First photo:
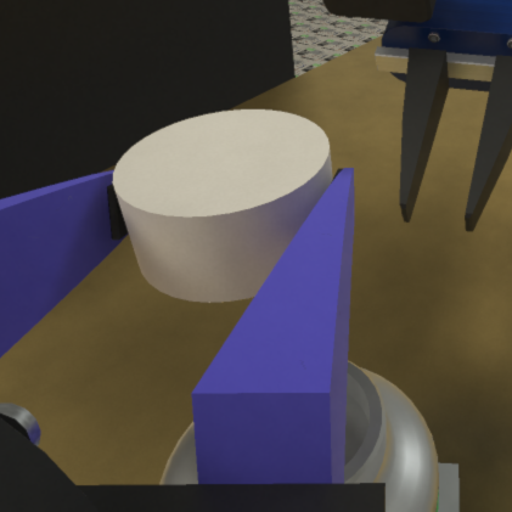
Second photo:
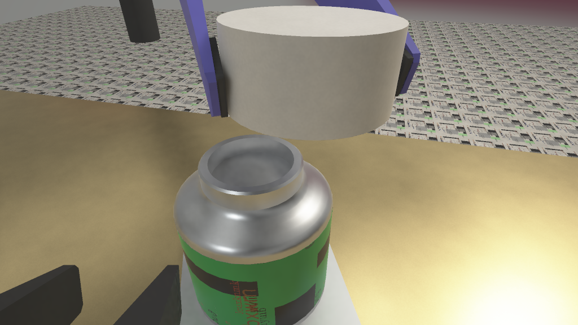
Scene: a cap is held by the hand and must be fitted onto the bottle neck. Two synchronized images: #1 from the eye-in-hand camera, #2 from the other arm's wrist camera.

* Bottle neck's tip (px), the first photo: (295, 419)
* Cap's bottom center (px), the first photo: (241, 234)
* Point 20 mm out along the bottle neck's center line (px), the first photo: (289, 365)
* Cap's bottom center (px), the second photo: (307, 102)
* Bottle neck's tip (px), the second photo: (251, 159)
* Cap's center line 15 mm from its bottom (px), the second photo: (309, 56)
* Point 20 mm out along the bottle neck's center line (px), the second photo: (247, 121)
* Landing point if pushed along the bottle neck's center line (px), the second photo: (304, 193)
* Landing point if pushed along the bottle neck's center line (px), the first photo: (256, 337)
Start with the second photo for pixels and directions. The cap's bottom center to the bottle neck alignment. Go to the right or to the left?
Left
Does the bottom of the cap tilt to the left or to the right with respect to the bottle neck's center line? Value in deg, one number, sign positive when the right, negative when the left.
-1.2
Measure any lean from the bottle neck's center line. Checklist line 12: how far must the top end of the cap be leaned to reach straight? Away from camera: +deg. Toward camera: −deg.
-2.4°
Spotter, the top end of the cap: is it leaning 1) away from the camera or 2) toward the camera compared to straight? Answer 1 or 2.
1
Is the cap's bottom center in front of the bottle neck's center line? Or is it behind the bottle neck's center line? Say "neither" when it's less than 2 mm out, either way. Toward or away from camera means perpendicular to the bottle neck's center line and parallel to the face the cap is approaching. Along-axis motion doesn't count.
In front
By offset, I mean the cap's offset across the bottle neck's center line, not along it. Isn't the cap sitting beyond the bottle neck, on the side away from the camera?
No
